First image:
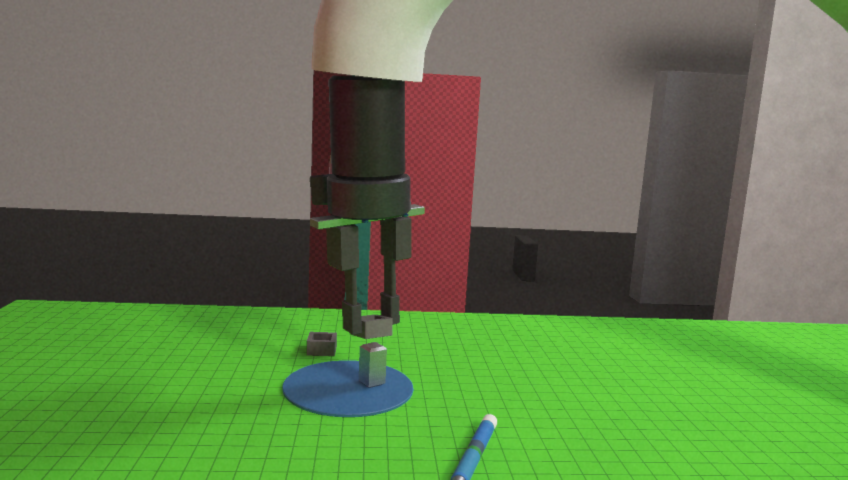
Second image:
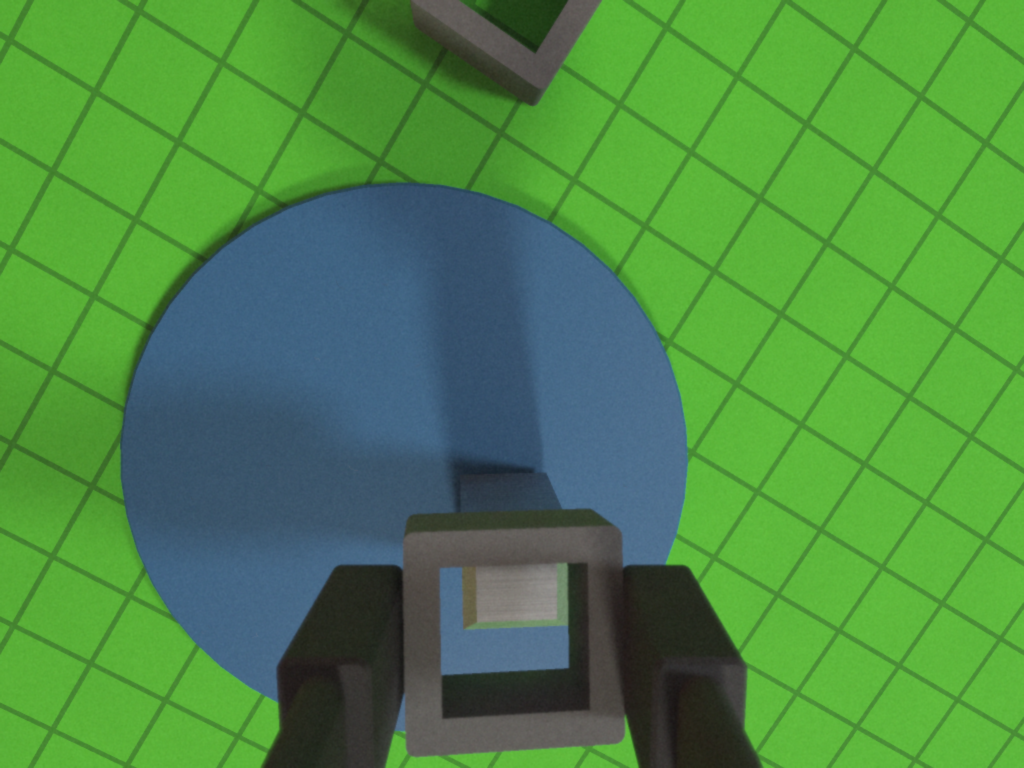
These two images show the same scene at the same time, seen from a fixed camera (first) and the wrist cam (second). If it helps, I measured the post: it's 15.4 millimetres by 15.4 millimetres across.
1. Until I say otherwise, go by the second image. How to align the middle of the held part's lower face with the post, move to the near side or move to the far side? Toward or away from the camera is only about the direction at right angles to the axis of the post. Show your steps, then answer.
The second image: leading end at (504,606), post at (516,582)
The first image: leading end at (371,335), post at (373,345)
Let g be the gap along the axis, d the offset away from the second image's camera, and s the offset to the right in the second image
s ≈ -2.2 mm
In the second image it looks 2.7 mm out along the axis: 0.4 g + 0.92 d + 0.02 s = 2.7
In the first image it looks 7.8 mm out along the axis: 0.94 g - 0.26 d + 0.23 s = 7.8
Solving: g = 8.6 mm, d = -0.8 mm
Final answer: Far side
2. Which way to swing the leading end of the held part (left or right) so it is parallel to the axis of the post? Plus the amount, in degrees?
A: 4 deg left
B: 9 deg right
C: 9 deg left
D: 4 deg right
D
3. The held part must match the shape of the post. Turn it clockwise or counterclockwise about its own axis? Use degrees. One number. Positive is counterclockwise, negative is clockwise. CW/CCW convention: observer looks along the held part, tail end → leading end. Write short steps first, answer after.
Across its leading end, its midline runs from (407,611) to (598,602)
Matched to the post, that would run from (407,611) to (598,601)
So it's rolled about 1° clockwise
Final answer: 1
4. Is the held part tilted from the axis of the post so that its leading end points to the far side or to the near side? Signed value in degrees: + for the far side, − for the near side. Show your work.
If it were straight, the held part would be seen about 25° from end-on
It's seen about 17° from end-on
Its tail end leans 25 - 17 = 8° to the near side, so its leading end points to the far side
Final answer: 8
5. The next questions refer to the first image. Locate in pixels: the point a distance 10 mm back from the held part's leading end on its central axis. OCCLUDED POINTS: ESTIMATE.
(370,322)
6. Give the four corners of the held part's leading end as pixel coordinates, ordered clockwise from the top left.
(348,334), (376,330), (393,335), (365,339)
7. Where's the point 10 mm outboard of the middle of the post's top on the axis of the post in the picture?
(373,333)
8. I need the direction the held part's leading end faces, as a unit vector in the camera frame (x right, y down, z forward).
[0.00, 1.00, 0.05]
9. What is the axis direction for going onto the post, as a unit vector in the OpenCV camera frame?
[-0.05, 0.98, 0.19]
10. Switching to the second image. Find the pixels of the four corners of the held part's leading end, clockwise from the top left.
(406,513), (596,507), (599,697), (408,708)
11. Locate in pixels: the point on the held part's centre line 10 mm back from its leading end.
(512,630)
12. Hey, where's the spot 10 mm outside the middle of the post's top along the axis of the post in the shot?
(522,613)
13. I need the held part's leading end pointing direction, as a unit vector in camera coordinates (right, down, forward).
[-0.11, 0.01, 0.99]
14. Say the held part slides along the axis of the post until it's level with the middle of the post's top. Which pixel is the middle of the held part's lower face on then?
(500,580)
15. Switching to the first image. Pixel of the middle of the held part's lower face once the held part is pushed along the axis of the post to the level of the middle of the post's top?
(370,345)
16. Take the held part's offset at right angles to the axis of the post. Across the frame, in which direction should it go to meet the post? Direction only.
right
